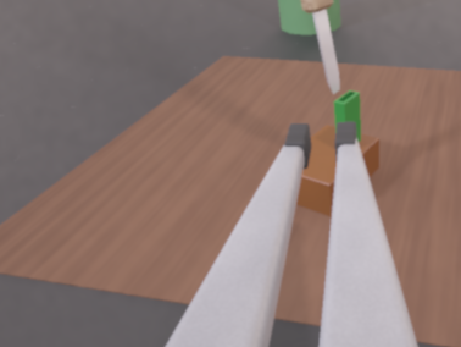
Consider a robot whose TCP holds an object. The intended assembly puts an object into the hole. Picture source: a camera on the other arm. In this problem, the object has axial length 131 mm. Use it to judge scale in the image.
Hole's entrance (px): (347, 96)
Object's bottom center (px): (336, 92)
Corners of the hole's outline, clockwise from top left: (337, 100), (350, 91), (356, 92), (343, 101)
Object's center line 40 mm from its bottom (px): (320, 17)
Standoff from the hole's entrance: 2.3 mm
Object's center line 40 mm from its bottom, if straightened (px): (331, 18)
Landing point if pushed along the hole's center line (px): (336, 96)

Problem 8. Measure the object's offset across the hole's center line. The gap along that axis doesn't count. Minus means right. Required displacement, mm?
-5.8 mm

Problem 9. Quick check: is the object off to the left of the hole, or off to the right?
It's off to the left.

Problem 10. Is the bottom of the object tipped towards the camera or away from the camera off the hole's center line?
Towards

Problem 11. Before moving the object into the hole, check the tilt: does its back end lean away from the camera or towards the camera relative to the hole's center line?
Away

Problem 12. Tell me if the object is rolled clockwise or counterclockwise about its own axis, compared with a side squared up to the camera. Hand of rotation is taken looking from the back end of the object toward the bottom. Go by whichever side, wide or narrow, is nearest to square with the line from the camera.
Clockwise

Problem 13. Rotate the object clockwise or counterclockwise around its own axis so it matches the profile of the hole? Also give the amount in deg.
Can't tell exactly from this view: somewhere between 26 degrees clockwise and 3 degrees counterclockwise. A closer look or another angle would help.

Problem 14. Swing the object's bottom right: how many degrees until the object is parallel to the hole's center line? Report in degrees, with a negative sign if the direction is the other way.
-8

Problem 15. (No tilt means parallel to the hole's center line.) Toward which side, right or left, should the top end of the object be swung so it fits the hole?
right
